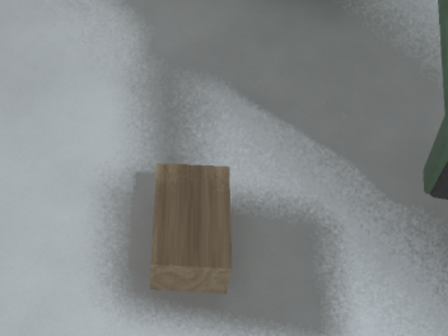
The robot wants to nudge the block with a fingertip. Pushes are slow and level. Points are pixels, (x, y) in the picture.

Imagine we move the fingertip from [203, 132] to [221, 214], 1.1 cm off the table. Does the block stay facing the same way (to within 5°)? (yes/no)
no
